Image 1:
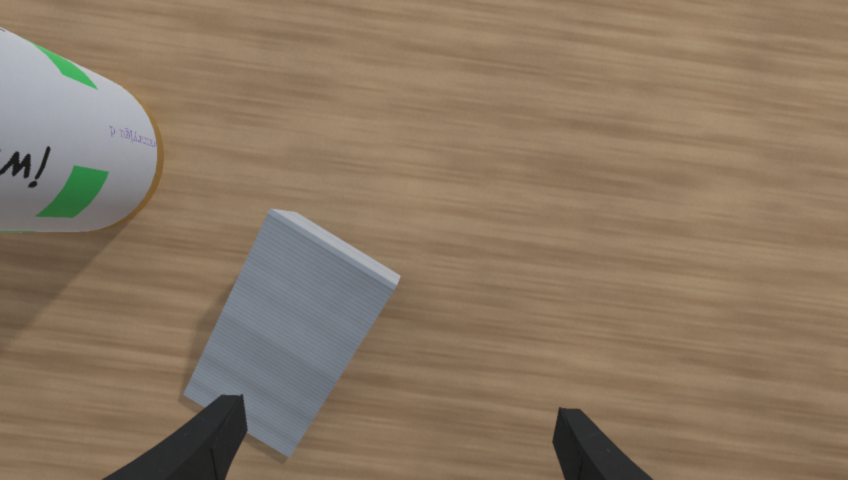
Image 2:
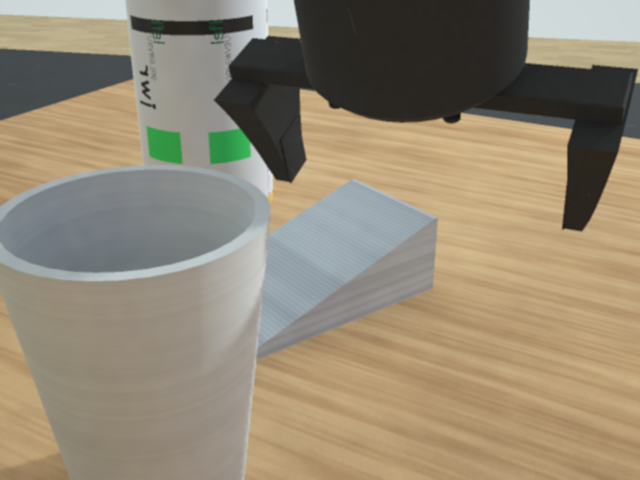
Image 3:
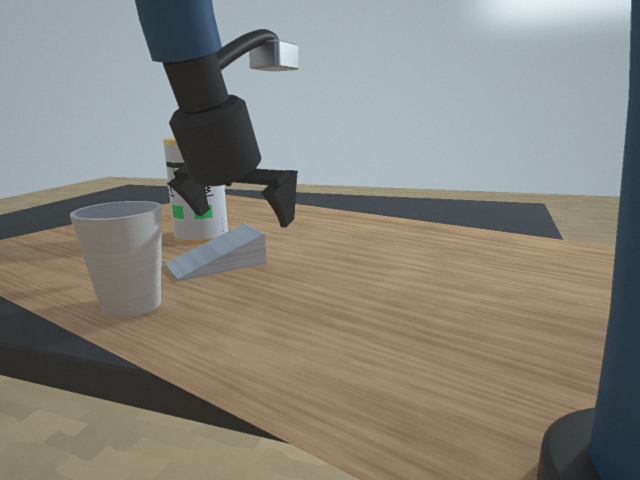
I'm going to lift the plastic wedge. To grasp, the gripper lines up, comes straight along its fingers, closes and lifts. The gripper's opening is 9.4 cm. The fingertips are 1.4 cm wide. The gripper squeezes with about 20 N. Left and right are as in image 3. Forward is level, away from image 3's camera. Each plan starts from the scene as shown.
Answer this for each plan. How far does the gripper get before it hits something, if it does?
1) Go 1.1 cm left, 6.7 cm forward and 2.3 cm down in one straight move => All the way
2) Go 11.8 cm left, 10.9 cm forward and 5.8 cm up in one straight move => All the way
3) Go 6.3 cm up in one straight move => All the way
